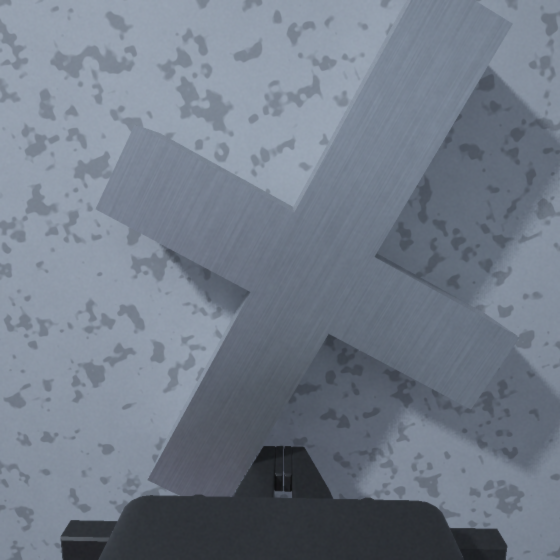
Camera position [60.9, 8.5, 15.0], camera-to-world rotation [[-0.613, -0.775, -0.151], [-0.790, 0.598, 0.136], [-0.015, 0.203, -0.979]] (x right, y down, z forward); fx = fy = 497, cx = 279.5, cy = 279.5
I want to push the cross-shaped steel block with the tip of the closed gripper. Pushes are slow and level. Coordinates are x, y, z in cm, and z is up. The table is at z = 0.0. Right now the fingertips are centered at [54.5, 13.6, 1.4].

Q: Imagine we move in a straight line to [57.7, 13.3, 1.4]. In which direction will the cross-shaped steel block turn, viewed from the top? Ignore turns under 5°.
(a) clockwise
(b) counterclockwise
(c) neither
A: a
